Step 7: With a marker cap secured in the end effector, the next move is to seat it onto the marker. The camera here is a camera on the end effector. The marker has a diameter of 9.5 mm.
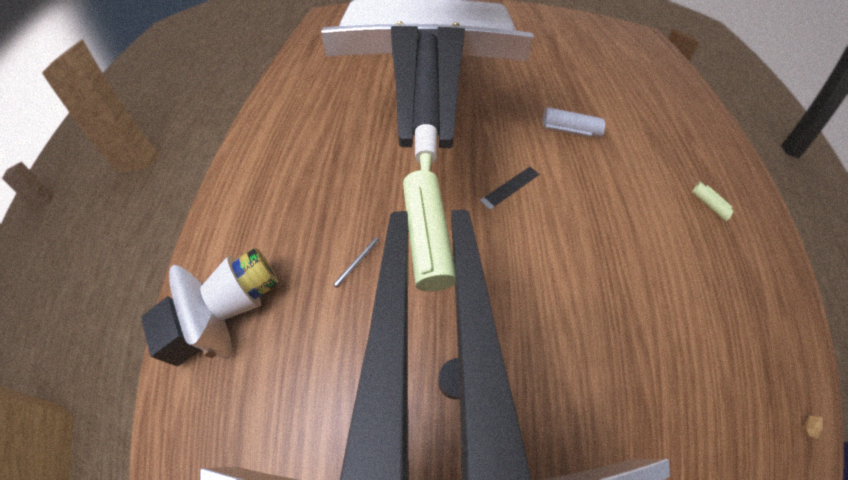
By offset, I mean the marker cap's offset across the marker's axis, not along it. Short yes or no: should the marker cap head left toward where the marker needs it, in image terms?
No
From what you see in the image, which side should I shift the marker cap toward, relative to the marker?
The right
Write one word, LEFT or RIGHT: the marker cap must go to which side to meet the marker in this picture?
RIGHT
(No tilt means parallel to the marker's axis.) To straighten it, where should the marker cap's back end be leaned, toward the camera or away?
It should be leaned away from the camera.
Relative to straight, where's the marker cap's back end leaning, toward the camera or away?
It's leaning toward the camera.
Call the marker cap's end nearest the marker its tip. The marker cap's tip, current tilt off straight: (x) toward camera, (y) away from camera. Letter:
y
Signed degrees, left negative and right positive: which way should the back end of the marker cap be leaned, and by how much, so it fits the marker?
-8°
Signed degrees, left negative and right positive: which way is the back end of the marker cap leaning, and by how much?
+8°
